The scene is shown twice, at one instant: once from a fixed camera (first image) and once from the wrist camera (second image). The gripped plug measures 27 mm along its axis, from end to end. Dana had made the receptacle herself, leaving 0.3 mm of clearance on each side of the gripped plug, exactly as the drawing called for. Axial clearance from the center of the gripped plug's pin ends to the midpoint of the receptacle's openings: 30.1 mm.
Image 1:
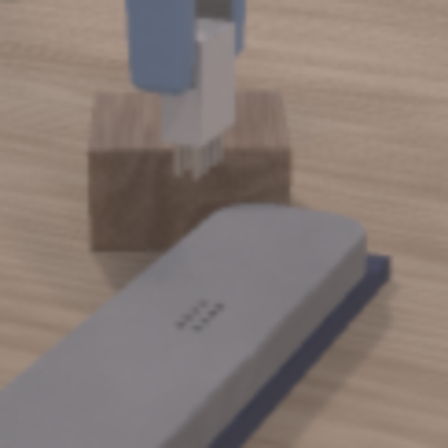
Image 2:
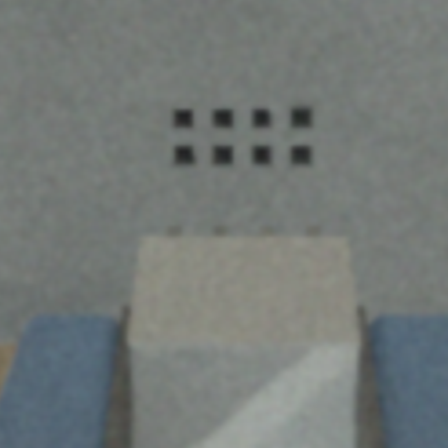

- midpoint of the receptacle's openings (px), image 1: (199, 315)
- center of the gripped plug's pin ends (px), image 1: (199, 167)
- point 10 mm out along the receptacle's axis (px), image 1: (199, 267)
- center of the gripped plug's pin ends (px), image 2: (244, 254)
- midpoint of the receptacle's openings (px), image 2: (242, 137)
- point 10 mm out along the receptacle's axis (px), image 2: (243, 173)
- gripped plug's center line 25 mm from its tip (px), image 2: (244, 388)
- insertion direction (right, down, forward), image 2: [0.00, -0.29, 0.96]
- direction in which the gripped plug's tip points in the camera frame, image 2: [0.00, -0.28, 0.96]
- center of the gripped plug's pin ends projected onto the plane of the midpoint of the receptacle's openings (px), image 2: (242, 134)
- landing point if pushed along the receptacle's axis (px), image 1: (201, 315)
